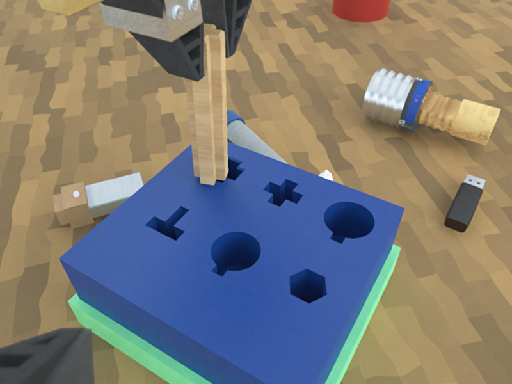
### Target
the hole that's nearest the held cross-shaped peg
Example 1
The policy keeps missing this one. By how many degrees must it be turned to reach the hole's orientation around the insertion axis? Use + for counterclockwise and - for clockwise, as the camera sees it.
-20.7°

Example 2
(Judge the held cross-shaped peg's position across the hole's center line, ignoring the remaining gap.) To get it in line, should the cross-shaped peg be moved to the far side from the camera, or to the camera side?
To the far side from the camera, 4.9 mm.

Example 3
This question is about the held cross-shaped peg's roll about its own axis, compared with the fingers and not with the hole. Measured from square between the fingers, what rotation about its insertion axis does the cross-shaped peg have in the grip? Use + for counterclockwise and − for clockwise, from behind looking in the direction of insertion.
20.6°

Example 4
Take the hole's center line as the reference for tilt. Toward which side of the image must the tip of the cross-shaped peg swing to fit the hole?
Right

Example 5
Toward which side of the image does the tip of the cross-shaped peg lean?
Left

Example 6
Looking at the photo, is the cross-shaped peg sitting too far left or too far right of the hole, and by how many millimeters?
Too far left, 7.2 mm

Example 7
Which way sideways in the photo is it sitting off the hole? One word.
left

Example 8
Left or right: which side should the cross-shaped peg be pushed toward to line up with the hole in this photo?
right
